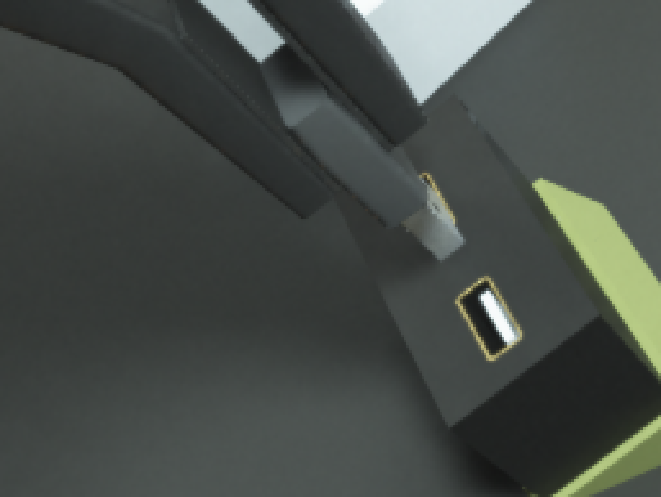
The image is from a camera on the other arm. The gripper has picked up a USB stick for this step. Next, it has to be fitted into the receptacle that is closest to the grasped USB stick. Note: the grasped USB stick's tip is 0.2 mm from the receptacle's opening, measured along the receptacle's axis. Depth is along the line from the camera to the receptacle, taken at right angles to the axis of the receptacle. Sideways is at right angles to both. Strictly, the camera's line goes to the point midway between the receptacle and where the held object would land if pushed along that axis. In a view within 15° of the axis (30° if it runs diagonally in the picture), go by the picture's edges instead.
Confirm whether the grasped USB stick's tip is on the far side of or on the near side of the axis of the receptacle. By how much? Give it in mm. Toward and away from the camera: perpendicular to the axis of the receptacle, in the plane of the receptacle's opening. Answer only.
near side, 5.1 mm

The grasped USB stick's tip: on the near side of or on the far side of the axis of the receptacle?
near side
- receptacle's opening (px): [426, 208]
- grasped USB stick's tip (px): [439, 228]
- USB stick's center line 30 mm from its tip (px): [308, 96]
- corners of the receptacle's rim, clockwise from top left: [399, 194], [425, 174], [454, 223], [427, 244]
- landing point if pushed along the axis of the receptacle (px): [439, 228]
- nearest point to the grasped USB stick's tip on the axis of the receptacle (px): [425, 208]
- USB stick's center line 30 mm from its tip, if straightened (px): [308, 96]
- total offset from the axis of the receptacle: 5.2 mm
